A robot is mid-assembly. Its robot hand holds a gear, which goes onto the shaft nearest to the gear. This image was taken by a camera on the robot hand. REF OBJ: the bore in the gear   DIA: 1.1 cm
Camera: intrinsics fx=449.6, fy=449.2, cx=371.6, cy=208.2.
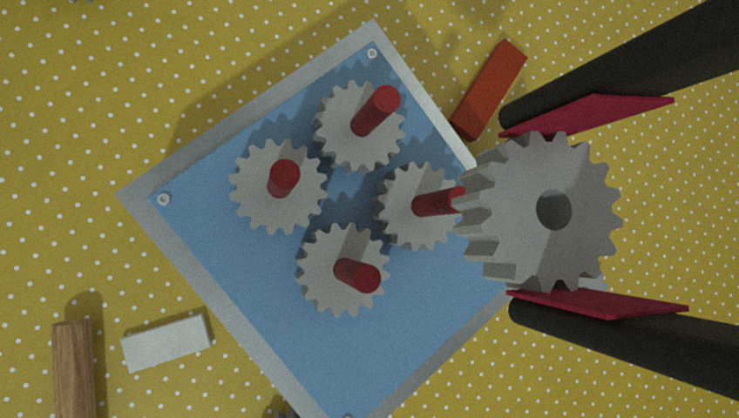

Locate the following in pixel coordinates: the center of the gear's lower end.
(517, 214)

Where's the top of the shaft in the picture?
(461, 199)

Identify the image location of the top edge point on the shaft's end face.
(459, 185)

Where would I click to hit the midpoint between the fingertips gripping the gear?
(533, 212)

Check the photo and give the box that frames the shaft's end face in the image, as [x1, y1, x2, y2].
[448, 185, 473, 213]

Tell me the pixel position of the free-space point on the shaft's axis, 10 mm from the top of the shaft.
(472, 197)

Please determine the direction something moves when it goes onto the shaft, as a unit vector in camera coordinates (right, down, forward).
[-0.25, 0.05, 0.97]

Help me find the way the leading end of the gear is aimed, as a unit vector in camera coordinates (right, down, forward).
[-0.24, 0.09, 0.97]

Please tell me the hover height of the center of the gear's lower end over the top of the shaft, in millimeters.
39.9 mm

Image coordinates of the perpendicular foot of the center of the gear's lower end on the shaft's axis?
(518, 189)

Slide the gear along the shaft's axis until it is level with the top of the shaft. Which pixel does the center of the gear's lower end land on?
(460, 219)

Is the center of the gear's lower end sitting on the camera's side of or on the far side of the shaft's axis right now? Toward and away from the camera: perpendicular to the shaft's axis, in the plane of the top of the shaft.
Camera's side

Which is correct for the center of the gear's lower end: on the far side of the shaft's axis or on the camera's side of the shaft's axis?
Camera's side

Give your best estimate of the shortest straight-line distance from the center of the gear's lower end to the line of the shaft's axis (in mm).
7.7 mm

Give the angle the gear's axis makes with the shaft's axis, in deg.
2 degrees
